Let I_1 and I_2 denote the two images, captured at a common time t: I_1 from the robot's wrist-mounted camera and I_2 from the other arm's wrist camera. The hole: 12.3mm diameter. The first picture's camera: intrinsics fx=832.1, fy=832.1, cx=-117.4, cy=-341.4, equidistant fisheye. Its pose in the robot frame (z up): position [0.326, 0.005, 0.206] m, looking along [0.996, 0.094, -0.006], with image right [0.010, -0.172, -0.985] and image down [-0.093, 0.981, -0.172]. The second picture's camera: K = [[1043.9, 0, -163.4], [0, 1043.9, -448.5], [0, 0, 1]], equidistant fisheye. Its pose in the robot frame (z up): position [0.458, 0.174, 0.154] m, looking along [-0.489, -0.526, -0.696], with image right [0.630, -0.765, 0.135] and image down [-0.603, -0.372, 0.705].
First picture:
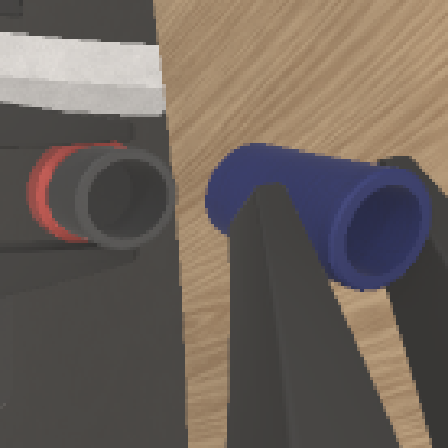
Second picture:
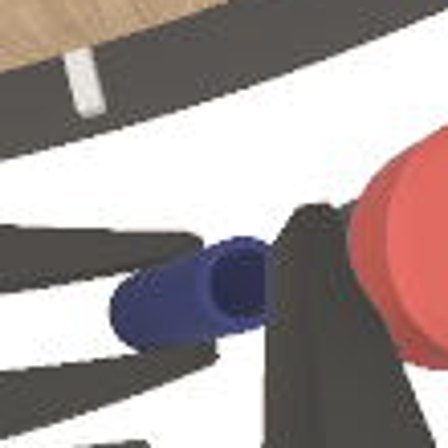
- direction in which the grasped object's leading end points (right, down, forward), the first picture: [-0.07, 0.41, 0.91]
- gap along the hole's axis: 28.3 mm
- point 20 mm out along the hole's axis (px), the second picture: (261, 319)
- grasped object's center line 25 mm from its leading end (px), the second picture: (150, 310)

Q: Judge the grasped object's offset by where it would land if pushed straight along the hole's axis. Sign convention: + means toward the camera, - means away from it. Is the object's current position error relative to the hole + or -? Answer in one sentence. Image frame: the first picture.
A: The error is -.

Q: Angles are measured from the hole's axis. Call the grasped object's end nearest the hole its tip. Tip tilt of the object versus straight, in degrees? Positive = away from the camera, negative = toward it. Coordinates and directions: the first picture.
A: -3°

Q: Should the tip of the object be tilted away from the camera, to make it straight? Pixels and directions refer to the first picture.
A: Yes
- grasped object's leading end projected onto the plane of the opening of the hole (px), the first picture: (160, 181)

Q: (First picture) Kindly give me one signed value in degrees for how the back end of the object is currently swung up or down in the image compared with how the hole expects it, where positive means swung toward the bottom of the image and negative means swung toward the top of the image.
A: +7°

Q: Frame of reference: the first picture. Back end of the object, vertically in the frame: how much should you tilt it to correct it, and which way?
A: 7°, up
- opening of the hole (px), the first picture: (127, 199)
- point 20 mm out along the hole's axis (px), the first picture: (182, 210)
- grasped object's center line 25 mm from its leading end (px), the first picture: (378, 229)
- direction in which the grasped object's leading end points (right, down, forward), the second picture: [0.16, -0.71, -0.68]
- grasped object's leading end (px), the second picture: (243, 283)
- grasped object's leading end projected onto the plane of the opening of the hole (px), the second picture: (360, 234)
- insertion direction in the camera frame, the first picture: [-0.06, 0.52, 0.85]
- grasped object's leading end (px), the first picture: (250, 191)
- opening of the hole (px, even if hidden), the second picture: (349, 291)

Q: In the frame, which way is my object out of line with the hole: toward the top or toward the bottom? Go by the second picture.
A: top

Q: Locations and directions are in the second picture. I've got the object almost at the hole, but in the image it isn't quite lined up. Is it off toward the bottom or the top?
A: top
